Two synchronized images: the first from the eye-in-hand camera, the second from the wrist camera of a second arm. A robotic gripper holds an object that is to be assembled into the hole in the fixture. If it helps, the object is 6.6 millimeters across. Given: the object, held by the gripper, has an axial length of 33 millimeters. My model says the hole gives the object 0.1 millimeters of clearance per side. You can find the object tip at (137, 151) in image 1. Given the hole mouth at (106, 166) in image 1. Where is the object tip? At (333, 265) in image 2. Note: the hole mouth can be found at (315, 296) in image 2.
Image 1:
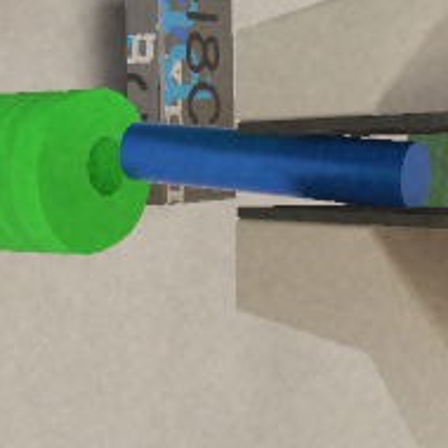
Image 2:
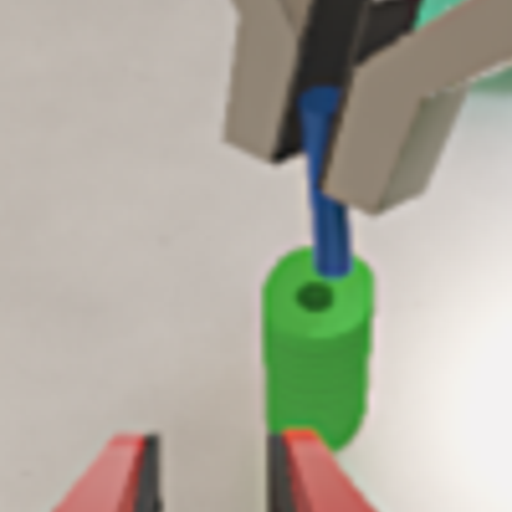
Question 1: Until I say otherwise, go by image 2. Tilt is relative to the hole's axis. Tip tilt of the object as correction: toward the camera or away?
As correction, the tip should be tilted 3° away from the camera.
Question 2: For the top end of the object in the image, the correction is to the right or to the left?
right
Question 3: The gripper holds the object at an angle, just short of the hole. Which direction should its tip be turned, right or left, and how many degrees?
Left, 4 degrees
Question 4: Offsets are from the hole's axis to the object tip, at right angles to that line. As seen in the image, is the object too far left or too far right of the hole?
Too far right
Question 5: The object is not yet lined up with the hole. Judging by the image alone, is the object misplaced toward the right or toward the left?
Toward the right
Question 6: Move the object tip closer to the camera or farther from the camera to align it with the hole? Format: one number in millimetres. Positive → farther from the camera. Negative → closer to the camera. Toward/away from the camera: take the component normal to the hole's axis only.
-1
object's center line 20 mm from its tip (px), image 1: (296, 165)
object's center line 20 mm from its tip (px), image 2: (327, 169)
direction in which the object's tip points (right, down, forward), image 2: [0.11, 0.61, 0.79]
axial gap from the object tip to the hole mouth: 6 mm
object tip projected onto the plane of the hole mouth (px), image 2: (332, 291)
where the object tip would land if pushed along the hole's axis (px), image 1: (92, 151)
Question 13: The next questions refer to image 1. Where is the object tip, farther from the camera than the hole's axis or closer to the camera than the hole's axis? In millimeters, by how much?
3 mm closer
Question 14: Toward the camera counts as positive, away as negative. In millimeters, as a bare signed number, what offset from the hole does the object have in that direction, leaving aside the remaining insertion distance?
3
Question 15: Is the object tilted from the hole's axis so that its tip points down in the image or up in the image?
up
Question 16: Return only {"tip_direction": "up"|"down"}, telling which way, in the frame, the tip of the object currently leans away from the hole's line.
{"tip_direction": "up"}
